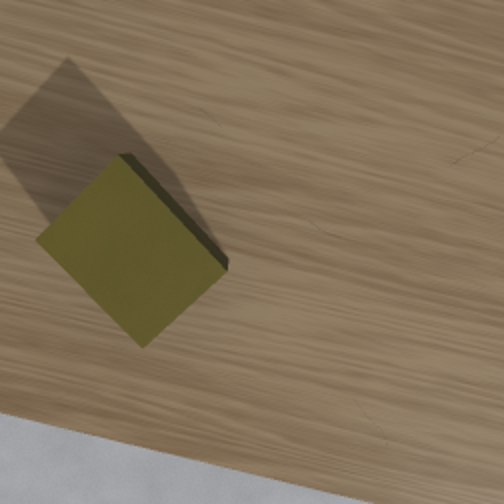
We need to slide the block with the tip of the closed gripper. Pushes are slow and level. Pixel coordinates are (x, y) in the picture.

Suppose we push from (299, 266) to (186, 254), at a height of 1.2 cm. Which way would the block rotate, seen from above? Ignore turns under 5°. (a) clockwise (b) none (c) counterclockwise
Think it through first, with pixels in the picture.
In the picture, it goes mostly left.
The center of mass is at (136, 250).
The push's line passes through the center of mass.
Pushing left, through the center of mass, slides it with almost no turn.
Answer: b
